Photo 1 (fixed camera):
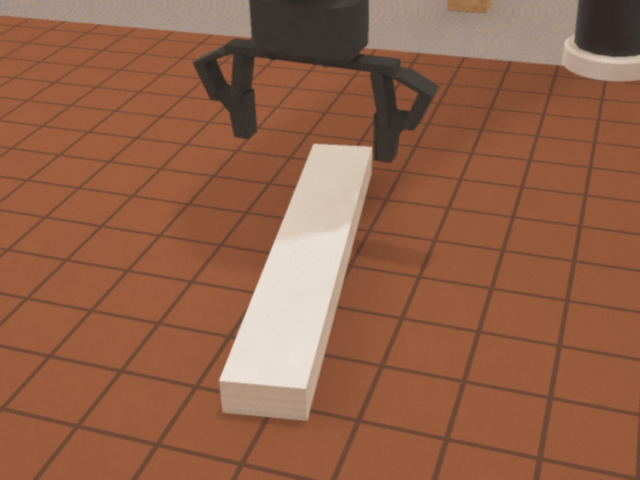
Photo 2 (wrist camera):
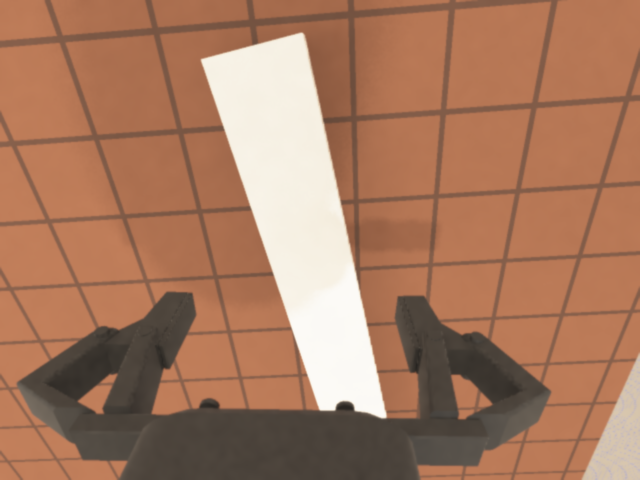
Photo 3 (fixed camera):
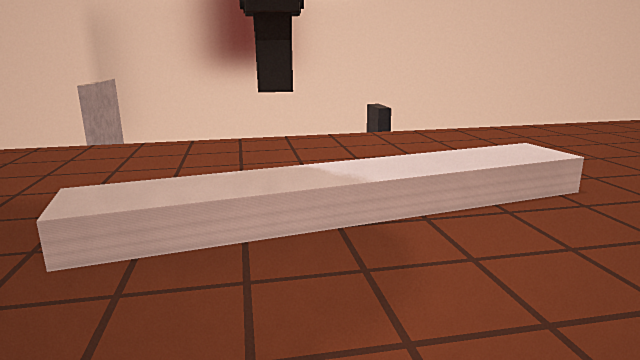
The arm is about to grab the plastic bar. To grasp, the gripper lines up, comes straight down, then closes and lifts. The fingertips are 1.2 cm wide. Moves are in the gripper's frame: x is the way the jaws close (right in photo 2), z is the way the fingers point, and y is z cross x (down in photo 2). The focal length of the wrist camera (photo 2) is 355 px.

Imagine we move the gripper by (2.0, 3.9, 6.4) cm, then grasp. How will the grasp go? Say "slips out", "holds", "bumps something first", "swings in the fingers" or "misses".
holds

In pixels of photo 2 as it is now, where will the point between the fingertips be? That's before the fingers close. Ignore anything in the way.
(334, 292)

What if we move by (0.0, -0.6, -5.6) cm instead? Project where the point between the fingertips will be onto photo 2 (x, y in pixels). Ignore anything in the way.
(281, 412)

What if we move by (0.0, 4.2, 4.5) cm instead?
(301, 315)

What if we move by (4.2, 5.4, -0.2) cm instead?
(381, 398)

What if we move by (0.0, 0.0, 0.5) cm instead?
(296, 297)

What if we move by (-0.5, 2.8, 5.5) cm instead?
(294, 285)

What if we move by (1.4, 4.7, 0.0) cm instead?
(325, 383)

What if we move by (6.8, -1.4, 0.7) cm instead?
(454, 270)
